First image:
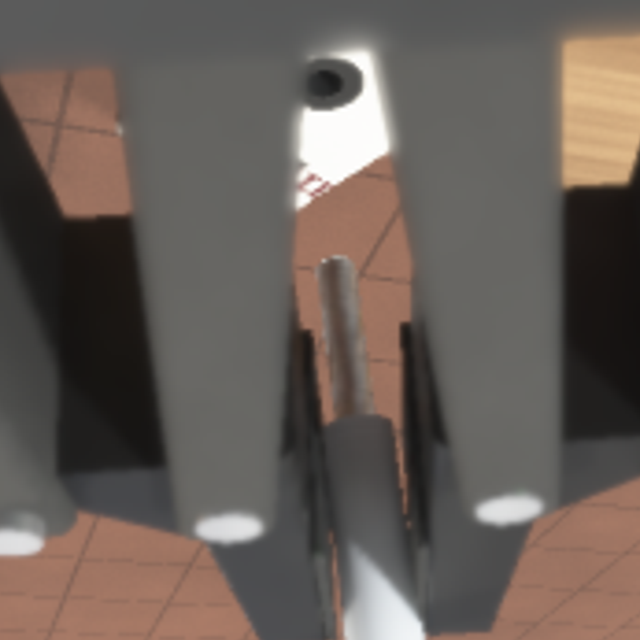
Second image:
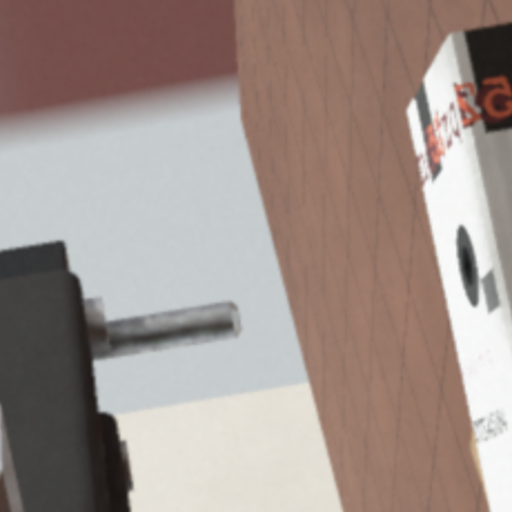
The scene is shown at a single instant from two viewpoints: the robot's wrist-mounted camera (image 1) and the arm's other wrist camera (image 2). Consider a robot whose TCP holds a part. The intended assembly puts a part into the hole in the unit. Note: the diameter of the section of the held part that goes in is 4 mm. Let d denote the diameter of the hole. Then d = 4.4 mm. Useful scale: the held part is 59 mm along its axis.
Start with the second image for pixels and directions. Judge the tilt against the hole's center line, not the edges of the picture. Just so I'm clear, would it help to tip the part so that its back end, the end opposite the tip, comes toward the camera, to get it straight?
Yes

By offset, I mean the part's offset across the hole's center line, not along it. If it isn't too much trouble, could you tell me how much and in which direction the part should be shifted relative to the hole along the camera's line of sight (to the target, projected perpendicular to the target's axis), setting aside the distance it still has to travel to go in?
2 mm away from the camera

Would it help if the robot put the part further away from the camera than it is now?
Yes

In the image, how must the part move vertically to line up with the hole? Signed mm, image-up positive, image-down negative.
+1 mm

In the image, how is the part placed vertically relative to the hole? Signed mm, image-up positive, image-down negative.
-1 mm
